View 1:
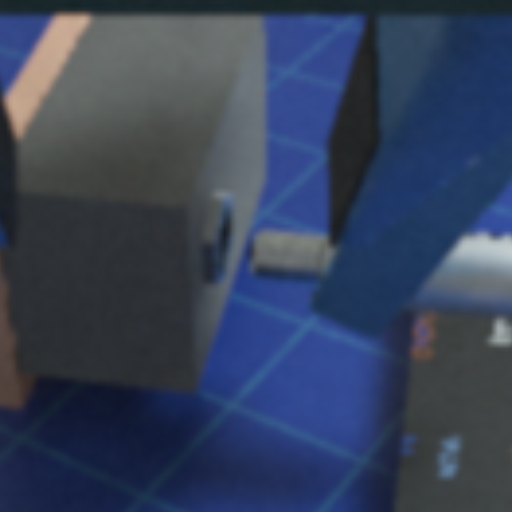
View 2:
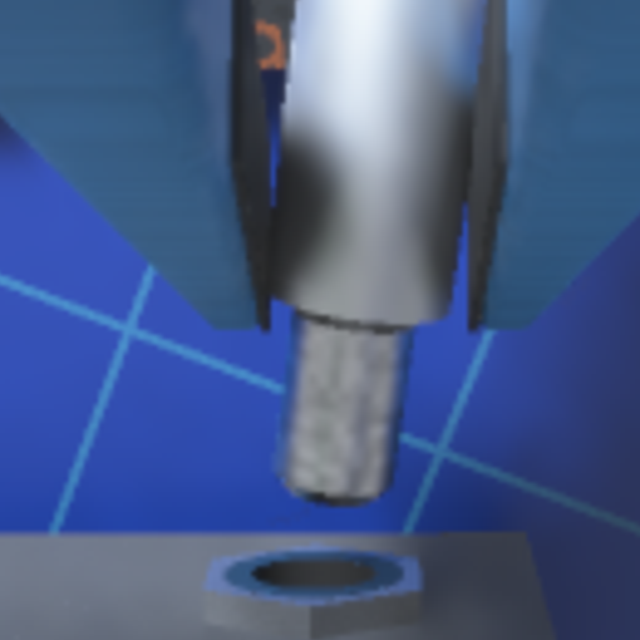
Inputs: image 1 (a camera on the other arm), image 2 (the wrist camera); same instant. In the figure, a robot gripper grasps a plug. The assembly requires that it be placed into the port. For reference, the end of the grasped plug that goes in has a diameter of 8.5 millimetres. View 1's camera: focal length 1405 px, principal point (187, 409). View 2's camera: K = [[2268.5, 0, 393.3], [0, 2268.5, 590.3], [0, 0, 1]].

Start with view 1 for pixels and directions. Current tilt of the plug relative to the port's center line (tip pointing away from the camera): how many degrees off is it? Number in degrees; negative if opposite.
9

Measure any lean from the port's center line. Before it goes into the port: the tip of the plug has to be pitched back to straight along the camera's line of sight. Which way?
Toward the lens
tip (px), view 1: (254, 253)
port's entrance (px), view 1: (224, 238)
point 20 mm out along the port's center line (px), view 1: (339, 250)
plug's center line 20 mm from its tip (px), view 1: (366, 266)
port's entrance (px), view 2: (313, 573)
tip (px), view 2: (330, 493)
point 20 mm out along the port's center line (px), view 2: (311, 288)
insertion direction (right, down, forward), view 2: [0.00, 0.97, 0.26]
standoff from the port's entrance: 5.4 mm
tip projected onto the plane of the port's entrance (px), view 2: (331, 567)
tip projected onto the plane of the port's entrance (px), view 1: (223, 250)
